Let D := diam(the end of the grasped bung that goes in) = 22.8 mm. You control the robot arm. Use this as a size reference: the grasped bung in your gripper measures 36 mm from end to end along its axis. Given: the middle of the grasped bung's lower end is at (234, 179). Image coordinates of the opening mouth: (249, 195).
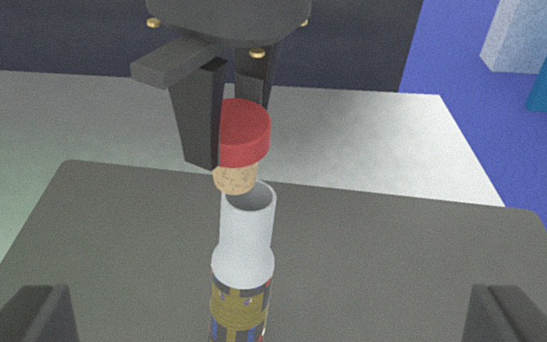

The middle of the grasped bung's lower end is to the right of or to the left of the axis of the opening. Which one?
left
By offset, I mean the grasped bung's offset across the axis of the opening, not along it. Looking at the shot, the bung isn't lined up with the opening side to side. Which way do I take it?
Right
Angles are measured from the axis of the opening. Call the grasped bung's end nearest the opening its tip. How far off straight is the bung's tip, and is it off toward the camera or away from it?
8°, away from the camera
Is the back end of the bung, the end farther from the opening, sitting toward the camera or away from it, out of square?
Toward the camera
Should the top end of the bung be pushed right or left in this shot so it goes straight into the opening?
Right.
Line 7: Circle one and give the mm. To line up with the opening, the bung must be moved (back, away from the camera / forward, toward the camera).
Back, away from the camera, 3 mm
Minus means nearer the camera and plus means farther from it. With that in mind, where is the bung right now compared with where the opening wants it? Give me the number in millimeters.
-3 mm
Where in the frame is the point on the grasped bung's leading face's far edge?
(236, 164)
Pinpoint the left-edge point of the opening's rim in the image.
(225, 193)
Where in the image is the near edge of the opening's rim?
(248, 211)
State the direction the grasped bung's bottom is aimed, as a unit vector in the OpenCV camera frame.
[-0.03, 0.68, 0.73]
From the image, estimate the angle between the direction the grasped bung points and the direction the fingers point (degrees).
9°
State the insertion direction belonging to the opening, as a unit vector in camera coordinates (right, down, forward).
[-0.09, 0.78, 0.62]
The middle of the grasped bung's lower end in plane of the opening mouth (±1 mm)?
no
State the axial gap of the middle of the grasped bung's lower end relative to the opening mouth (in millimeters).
12 mm
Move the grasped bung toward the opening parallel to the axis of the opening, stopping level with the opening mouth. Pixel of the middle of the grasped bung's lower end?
(233, 198)
